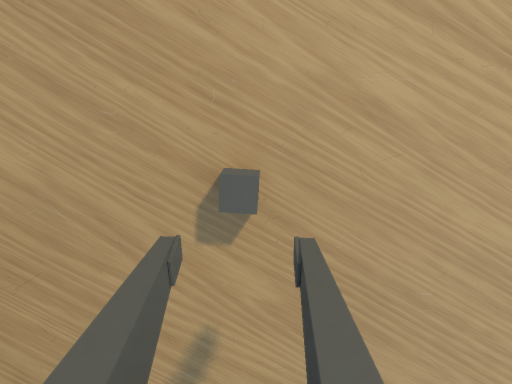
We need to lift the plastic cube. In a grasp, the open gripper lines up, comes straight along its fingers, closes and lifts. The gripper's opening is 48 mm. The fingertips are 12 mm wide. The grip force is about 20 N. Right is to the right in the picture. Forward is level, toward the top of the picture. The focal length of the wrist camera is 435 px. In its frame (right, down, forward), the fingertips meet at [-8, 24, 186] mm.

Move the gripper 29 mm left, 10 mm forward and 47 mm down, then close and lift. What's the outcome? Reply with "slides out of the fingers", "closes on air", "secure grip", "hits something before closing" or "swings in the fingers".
hits something before closing

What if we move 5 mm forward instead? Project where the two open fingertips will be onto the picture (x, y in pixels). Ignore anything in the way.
[181, 235] and [293, 236]

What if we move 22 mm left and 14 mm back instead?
[133, 276] and [243, 277]

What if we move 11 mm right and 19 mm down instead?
[212, 233] and [314, 234]

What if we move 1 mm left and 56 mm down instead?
[199, 212] and [285, 213]

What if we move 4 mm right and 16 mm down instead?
[197, 235] and [300, 236]
